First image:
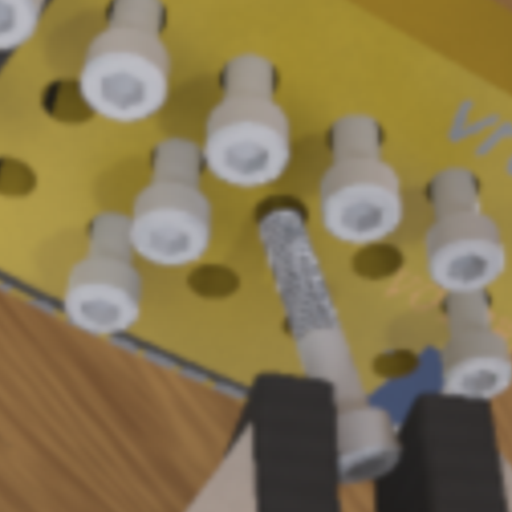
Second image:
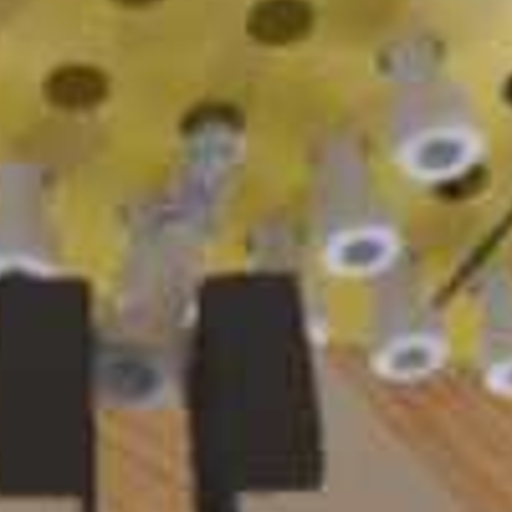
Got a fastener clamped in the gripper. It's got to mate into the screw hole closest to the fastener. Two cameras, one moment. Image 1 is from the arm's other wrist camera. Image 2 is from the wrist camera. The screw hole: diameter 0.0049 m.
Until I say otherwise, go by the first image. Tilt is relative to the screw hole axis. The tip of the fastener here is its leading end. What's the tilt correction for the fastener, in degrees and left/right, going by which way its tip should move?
14.9° right

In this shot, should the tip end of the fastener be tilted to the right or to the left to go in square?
It should be tilted to the right.

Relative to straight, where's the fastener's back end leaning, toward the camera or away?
It's leaning away from the camera.

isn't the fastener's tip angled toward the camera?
yes

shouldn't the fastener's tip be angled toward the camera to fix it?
no
